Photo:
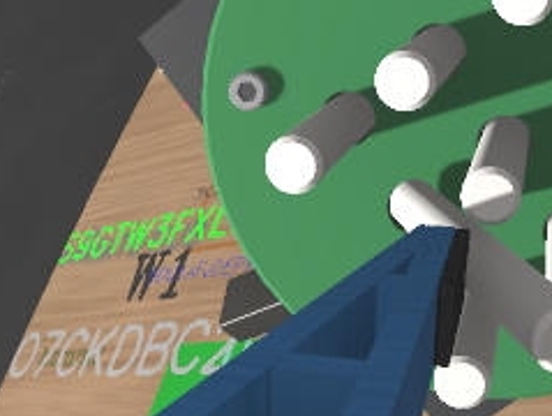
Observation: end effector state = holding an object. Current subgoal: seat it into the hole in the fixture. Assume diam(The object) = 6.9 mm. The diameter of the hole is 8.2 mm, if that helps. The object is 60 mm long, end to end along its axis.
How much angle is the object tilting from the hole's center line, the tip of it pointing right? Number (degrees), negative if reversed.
-21
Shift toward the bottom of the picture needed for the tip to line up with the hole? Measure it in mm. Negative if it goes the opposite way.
+1.6
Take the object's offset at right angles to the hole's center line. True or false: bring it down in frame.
True
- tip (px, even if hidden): (412, 201)
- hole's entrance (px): (414, 207)
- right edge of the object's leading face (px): (430, 200)
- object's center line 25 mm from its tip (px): (461, 246)
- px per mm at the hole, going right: 6.7
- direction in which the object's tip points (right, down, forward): [-0.34, -0.26, 0.91]
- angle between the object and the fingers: 21°
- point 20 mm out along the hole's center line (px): (395, 243)
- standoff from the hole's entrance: 2.7 mm
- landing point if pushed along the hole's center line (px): (414, 197)
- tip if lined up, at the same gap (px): (412, 212)
